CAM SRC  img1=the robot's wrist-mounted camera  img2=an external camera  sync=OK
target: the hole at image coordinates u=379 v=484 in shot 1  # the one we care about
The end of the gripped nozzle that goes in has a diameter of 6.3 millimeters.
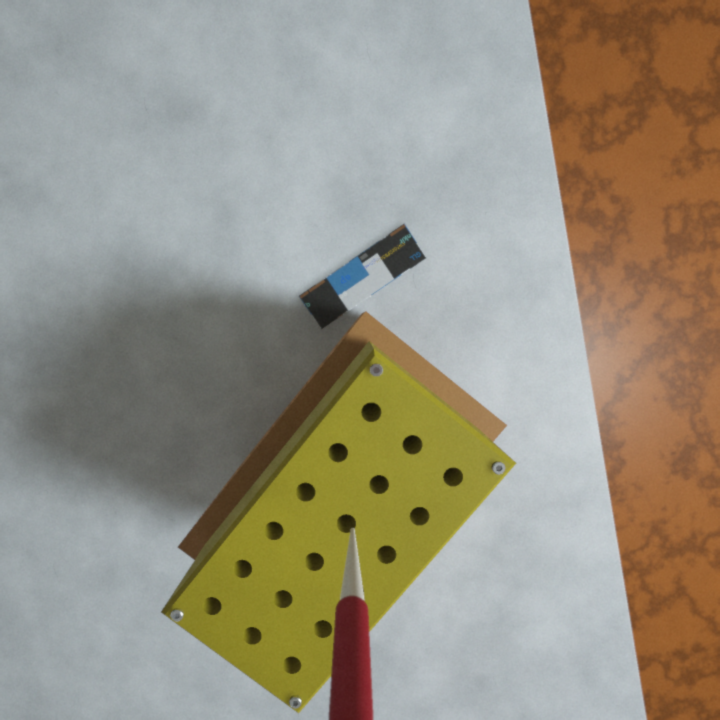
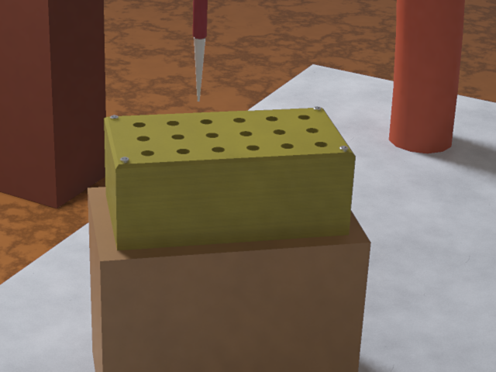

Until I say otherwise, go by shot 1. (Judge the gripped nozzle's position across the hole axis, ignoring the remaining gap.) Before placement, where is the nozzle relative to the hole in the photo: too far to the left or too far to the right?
It's too far to the left.

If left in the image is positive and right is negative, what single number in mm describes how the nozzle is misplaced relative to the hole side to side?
+10.2 mm

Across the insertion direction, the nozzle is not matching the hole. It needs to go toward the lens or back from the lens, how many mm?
Toward the lens, 5.1 mm.

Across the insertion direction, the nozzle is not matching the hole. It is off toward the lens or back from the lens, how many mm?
Back from the lens, 5.1 mm.
